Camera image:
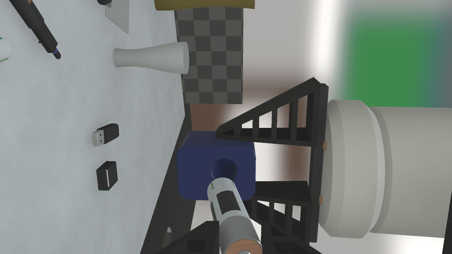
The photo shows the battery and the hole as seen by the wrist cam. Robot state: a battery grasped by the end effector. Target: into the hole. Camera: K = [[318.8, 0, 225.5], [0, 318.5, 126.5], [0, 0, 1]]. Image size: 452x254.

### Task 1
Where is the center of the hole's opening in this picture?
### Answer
(224, 171)
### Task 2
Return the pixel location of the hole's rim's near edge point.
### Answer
(225, 159)
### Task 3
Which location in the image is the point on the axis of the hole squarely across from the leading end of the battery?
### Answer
(221, 195)
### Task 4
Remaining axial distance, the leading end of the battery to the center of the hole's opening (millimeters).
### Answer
29.7 mm
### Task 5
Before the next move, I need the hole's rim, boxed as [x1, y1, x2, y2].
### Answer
[211, 159, 237, 182]
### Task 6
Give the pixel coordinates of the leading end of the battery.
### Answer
(221, 190)
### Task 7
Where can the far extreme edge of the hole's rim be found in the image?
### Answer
(222, 182)
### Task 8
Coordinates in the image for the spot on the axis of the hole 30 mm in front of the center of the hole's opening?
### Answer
(221, 195)
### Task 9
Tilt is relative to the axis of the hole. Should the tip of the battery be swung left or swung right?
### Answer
It should be swung right.
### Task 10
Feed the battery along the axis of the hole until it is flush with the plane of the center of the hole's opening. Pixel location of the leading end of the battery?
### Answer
(224, 167)
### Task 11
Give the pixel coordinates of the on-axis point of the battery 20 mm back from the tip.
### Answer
(228, 211)
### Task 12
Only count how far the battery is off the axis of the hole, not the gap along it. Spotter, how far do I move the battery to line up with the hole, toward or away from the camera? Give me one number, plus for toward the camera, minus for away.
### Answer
-2.4 mm
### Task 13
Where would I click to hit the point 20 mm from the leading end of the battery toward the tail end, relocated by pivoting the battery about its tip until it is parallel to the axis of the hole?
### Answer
(218, 211)
